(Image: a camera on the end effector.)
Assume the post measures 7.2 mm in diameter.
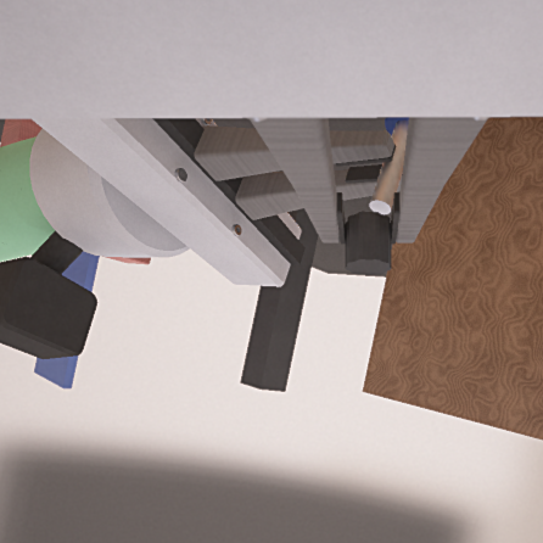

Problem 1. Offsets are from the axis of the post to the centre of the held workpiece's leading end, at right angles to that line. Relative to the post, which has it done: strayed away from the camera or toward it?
toward
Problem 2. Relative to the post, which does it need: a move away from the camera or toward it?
away
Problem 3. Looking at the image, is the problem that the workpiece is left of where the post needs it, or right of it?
It's left of it.
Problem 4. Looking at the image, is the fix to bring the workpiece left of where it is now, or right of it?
The fix is to bring it right.
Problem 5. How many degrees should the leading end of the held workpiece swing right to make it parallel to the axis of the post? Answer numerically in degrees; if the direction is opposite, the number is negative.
+16
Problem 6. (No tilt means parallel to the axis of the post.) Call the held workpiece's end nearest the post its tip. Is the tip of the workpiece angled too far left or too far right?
Too far left
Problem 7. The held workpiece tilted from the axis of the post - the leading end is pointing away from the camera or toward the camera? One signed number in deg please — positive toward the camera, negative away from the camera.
+5
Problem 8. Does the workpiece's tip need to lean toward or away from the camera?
It needs to lean away from the camera.
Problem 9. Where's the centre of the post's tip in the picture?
(380, 207)
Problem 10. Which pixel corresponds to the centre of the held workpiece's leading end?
(368, 221)
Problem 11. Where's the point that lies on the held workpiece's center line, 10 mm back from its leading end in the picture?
(368, 251)
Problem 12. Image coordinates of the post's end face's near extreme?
(382, 201)
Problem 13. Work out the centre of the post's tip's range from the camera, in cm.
16.0 cm
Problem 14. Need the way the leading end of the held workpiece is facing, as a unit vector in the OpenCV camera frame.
[0.01, -0.99, 0.17]
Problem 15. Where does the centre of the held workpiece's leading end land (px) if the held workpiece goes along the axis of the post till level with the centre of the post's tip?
(375, 200)
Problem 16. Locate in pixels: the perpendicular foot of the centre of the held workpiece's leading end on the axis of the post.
(373, 228)
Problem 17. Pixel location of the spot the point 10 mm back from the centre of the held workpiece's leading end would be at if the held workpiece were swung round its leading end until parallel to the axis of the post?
(359, 248)
